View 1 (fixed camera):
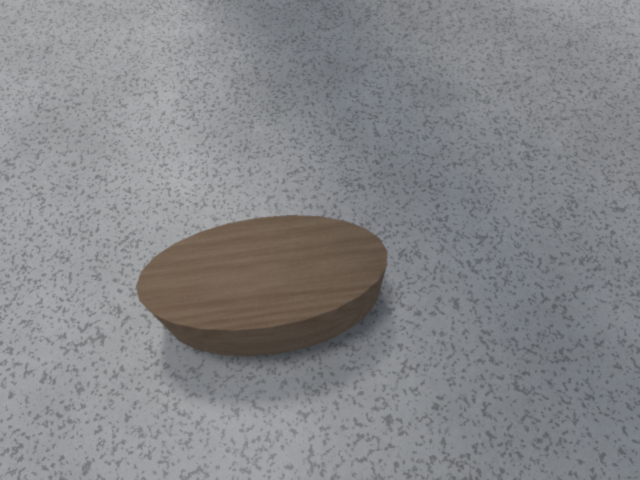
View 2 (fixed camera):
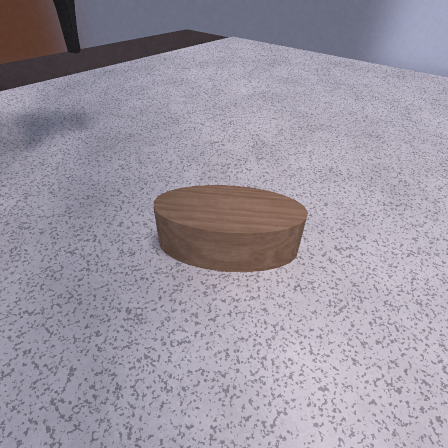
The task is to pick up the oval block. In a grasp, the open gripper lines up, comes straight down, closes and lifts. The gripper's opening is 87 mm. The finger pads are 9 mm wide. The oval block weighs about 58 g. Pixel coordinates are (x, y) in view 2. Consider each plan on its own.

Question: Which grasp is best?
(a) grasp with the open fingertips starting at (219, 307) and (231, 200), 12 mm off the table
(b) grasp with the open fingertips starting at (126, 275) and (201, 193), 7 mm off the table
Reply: (a)

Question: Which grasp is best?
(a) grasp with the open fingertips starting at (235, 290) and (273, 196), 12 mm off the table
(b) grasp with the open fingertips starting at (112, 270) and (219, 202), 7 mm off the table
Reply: (a)

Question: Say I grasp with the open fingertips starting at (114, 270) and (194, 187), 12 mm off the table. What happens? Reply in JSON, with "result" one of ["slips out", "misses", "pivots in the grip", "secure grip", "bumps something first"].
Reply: {"result": "slips out"}
